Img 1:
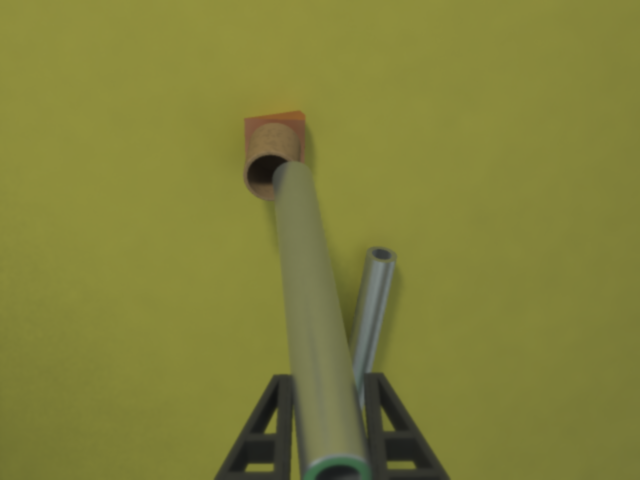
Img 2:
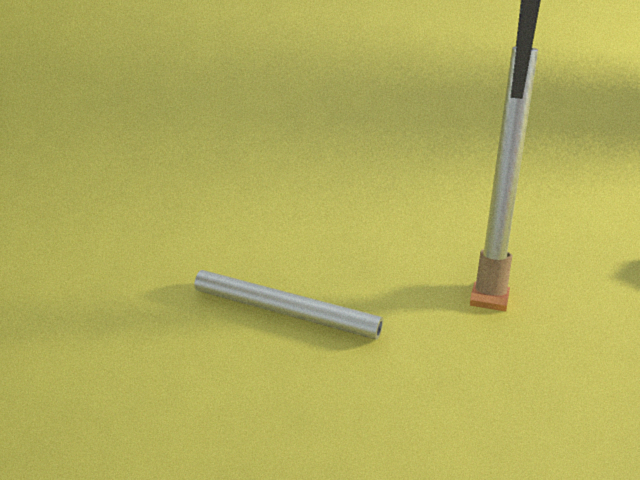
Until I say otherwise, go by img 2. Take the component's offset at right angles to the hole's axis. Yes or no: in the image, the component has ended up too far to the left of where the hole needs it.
Yes

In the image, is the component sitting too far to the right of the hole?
No

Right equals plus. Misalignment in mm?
-1 mm

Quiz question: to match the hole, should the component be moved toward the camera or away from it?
Away from it

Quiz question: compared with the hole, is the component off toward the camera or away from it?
Toward it

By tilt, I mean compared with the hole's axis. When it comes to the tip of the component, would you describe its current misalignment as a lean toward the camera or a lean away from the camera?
Away
